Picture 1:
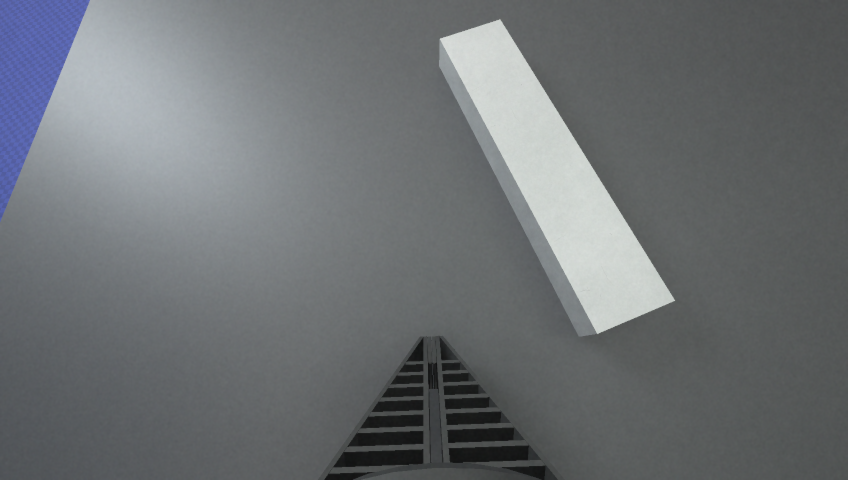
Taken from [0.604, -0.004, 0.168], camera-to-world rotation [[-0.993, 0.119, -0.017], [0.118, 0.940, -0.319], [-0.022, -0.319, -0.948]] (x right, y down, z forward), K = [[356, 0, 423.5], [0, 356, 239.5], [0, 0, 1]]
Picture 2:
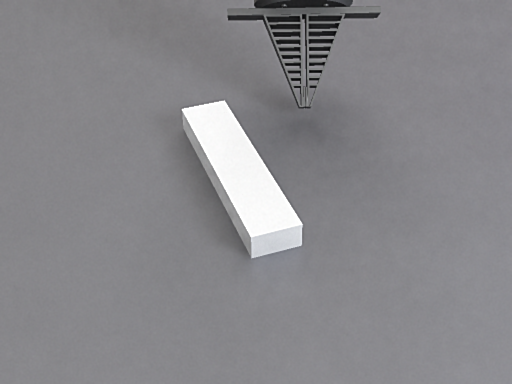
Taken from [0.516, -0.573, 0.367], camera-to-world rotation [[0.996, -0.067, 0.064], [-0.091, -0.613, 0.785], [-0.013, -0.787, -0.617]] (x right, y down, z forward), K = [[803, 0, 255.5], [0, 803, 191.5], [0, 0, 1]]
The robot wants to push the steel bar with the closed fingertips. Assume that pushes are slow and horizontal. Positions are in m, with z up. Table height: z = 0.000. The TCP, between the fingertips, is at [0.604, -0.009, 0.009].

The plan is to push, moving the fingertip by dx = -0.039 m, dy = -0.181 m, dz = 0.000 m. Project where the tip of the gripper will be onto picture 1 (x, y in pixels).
[458, 23]

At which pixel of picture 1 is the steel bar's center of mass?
[535, 161]

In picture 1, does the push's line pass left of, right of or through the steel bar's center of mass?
Left of it

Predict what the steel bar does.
It slides, and turns clockwise by about 10° (seen from above).

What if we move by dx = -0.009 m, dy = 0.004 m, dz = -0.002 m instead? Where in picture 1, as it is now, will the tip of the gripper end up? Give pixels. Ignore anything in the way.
[453, 356]
